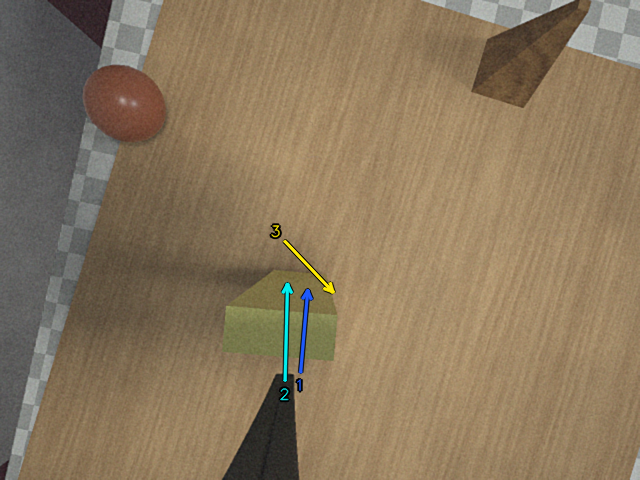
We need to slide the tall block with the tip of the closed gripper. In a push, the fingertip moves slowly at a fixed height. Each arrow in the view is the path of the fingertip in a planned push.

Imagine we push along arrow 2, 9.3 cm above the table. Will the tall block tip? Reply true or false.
true

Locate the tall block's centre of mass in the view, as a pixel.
[293, 299]
